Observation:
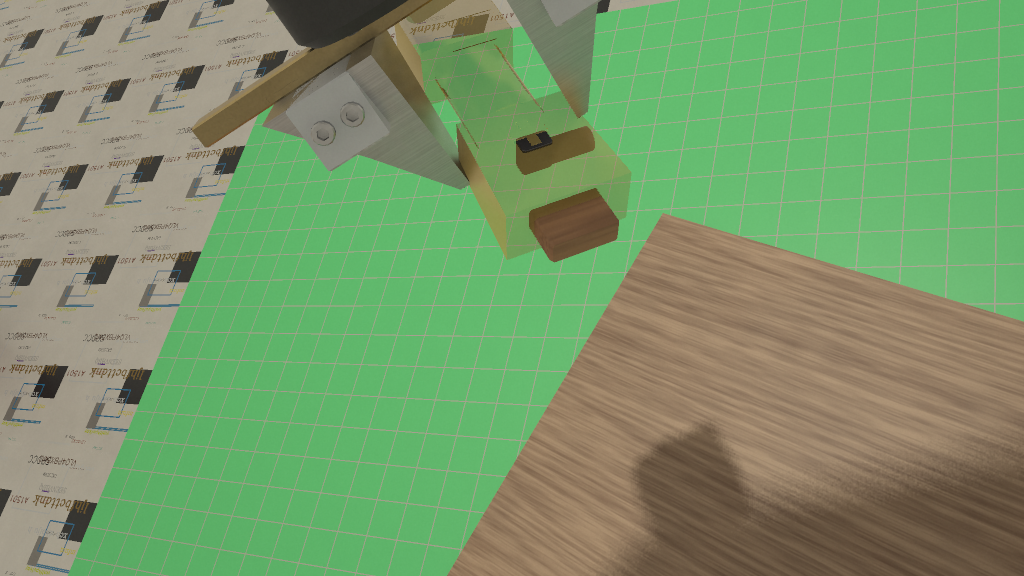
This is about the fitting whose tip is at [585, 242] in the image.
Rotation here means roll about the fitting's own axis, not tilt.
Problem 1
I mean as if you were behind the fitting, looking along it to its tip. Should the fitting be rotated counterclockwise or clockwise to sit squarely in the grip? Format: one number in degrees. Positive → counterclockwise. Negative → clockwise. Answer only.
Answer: -25

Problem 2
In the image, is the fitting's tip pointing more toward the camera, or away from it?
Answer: toward
